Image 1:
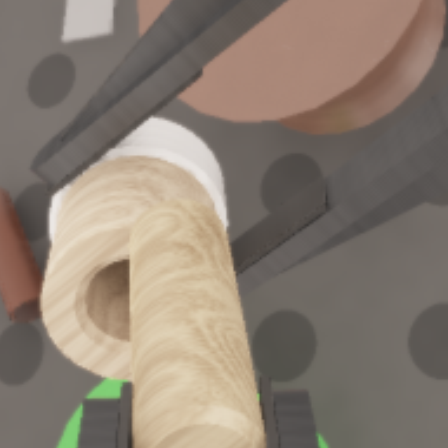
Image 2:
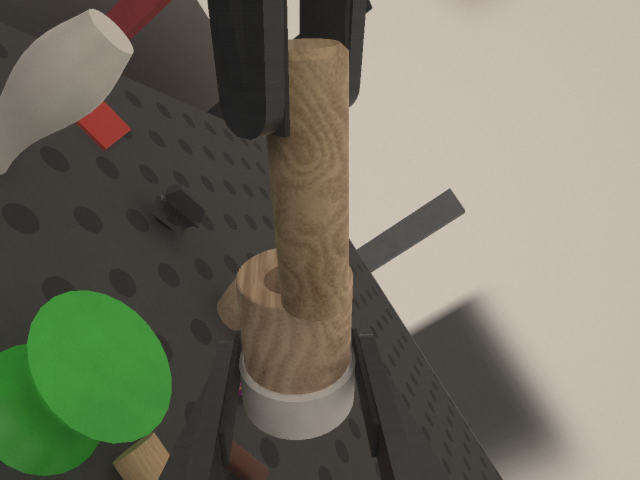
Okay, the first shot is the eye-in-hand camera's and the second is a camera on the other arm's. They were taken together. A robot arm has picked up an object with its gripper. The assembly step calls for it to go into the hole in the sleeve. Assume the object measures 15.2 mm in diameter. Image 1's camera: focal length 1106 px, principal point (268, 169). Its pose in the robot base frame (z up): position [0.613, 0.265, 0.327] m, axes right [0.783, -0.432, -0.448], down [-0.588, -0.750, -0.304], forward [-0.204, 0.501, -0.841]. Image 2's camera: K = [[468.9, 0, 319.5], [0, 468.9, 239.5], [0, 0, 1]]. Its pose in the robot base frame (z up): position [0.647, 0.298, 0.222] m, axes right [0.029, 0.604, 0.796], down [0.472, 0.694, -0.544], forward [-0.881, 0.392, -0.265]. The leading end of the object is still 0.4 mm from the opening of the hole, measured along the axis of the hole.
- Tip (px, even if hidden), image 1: (178, 238)
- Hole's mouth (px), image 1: (133, 306)
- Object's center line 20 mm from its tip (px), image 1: (185, 306)
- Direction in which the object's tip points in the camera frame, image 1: [-0.12, -0.41, 0.90]
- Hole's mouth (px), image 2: (294, 273)
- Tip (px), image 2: (315, 303)
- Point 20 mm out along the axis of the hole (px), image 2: (292, 199)
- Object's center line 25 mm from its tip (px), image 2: (310, 203)
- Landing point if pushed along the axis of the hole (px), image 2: (315, 305)
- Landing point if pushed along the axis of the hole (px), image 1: (178, 237)
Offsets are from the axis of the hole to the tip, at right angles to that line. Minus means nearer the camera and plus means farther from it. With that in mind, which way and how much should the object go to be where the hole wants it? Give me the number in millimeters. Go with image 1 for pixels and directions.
+12.7 mm
